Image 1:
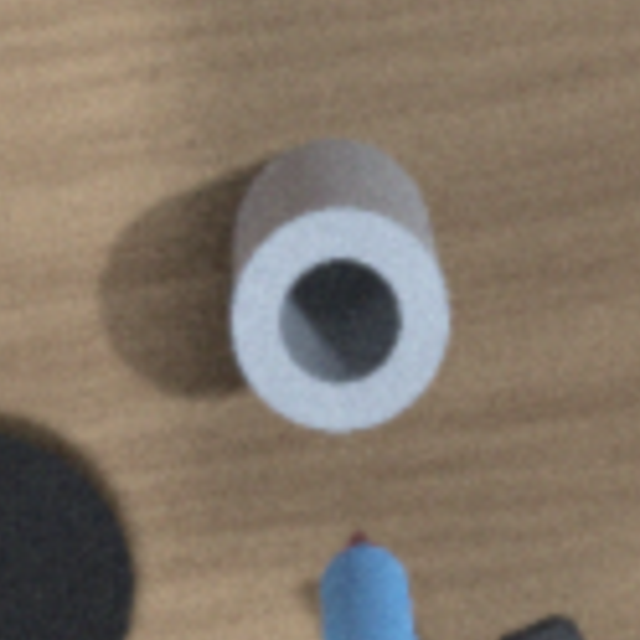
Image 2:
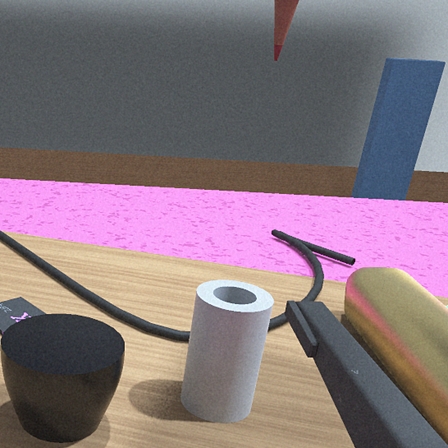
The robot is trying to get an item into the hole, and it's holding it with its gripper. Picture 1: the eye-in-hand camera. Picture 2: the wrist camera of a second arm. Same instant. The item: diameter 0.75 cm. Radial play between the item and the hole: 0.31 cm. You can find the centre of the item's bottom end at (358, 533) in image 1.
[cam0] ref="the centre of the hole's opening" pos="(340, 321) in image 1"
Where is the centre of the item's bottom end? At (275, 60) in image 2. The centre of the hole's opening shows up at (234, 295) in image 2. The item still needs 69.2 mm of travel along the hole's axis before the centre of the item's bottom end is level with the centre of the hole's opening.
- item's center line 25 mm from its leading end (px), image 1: (367, 625)
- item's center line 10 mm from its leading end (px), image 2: (283, 18)
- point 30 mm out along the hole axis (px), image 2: (251, 203)
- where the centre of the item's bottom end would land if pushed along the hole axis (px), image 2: (233, 297)
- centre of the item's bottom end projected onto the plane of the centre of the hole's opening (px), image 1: (339, 343)
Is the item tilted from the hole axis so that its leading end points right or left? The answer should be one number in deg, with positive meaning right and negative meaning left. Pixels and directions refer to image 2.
0.0
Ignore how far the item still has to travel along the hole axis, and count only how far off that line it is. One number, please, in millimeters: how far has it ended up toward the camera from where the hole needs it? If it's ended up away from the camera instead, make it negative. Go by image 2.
+2.3 mm
